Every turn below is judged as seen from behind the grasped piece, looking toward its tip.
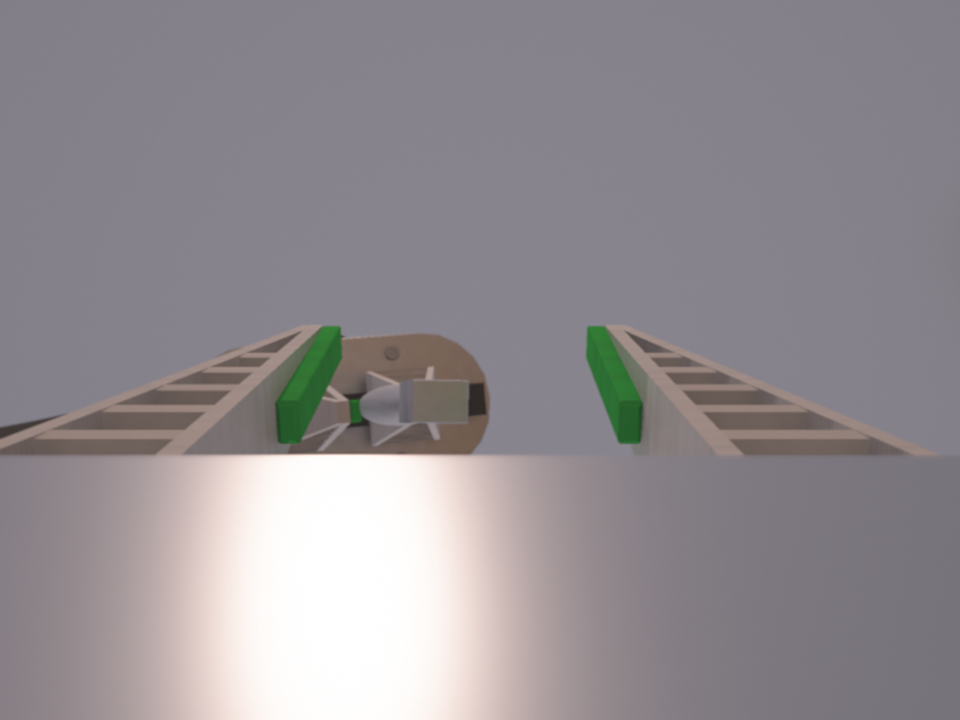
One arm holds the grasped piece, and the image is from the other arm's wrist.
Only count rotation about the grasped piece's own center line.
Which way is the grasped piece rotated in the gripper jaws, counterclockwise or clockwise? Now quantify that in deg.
Counterclockwise, 6 degrees
